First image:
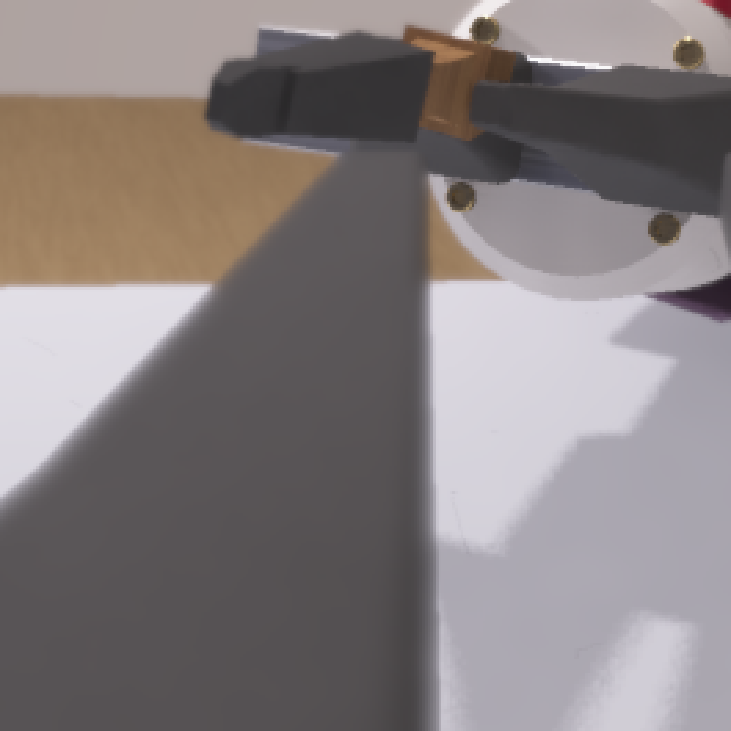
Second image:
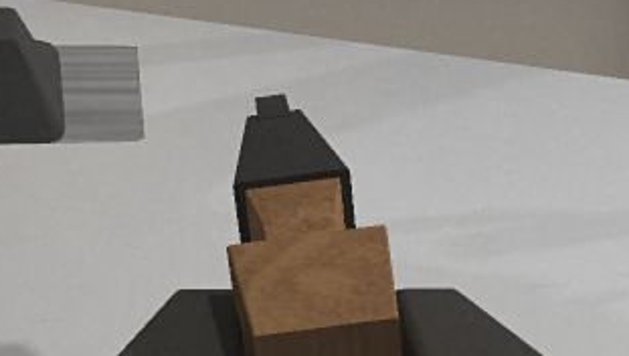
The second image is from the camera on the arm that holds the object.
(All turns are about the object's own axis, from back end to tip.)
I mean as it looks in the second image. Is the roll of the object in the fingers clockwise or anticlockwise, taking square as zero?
Anticlockwise
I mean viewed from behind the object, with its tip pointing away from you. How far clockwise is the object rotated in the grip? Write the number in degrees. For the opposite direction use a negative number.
-8
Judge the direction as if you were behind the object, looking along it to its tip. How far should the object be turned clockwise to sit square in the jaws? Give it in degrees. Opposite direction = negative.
8
